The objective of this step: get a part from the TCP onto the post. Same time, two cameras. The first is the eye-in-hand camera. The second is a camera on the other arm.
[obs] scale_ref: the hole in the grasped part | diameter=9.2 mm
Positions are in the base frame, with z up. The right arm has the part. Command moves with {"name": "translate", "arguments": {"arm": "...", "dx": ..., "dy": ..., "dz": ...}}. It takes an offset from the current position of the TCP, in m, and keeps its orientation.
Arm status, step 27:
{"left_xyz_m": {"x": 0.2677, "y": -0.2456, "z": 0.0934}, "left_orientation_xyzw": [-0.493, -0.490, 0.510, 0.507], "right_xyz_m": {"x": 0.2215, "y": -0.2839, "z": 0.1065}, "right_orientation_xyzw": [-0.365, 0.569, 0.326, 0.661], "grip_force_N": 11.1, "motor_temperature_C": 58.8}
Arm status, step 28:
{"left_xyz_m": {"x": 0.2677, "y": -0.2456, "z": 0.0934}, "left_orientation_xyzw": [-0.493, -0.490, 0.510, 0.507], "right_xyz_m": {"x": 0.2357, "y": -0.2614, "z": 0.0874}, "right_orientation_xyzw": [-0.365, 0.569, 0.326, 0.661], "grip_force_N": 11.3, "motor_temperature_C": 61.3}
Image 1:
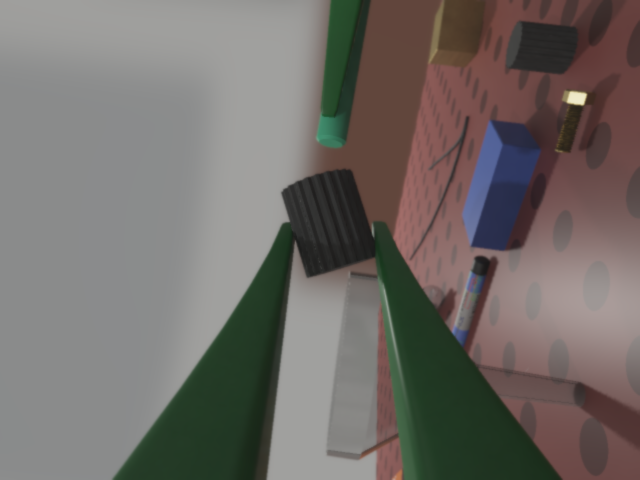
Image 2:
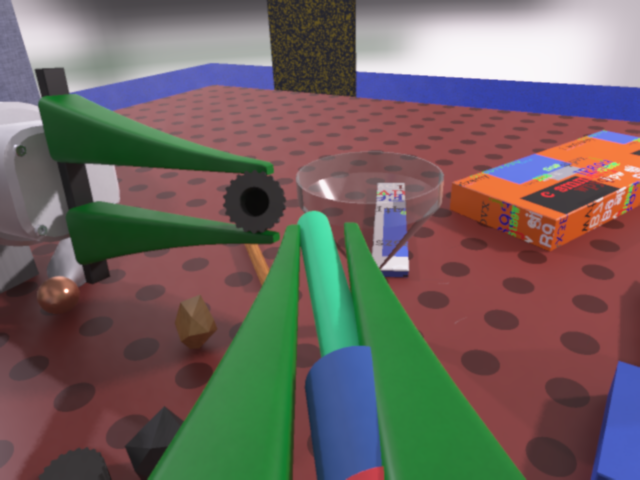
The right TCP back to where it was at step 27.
{"name": "translate", "arguments": {"arm": "right", "dx": -0.0142, "dy": -0.0225, "dz": 0.0191}}

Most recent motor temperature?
61.3 C
